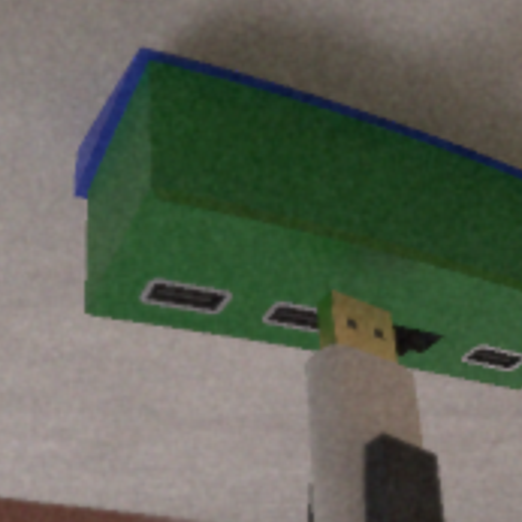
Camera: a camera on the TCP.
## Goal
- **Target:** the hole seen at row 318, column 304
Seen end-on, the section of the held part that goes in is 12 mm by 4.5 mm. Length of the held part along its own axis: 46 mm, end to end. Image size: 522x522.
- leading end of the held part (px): (354, 307)
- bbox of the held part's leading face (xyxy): [315, 288, 391, 325]
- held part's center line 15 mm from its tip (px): (362, 385)
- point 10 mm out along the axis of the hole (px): (311, 367)
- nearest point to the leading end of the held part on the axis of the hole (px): (308, 344)
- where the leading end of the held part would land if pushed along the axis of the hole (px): (349, 280)
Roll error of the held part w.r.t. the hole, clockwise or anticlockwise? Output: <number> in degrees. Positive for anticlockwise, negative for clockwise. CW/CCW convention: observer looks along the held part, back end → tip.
-5
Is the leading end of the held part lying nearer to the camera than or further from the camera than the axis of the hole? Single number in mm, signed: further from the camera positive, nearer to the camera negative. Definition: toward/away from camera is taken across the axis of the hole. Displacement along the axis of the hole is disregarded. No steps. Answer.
-10
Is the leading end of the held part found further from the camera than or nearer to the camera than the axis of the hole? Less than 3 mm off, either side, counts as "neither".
nearer
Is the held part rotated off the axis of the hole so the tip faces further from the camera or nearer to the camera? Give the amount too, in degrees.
5° further
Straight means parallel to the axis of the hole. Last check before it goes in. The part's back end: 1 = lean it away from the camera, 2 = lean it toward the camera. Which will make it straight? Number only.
1
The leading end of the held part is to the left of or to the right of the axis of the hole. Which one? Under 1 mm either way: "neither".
right
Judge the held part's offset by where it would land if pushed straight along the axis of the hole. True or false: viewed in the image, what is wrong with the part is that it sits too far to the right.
True
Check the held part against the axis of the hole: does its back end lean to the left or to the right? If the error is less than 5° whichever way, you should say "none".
none
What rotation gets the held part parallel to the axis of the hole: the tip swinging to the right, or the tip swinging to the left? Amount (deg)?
3° left
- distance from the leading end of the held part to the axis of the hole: 13 mm
